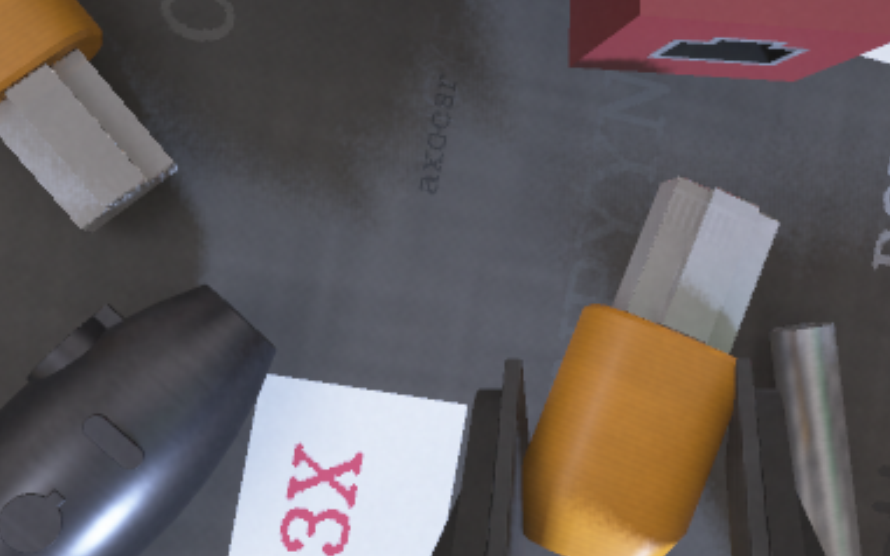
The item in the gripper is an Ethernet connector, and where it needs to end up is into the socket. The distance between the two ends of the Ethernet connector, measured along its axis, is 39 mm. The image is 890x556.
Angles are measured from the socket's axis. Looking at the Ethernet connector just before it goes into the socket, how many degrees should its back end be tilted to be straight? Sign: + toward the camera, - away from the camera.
-8°

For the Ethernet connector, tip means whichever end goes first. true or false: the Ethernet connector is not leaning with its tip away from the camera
false

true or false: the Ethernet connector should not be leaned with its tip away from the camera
true

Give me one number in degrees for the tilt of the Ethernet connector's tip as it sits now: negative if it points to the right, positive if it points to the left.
-20°

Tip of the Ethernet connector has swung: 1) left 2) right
2

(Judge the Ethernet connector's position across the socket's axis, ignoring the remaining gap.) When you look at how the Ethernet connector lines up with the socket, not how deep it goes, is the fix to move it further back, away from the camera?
No
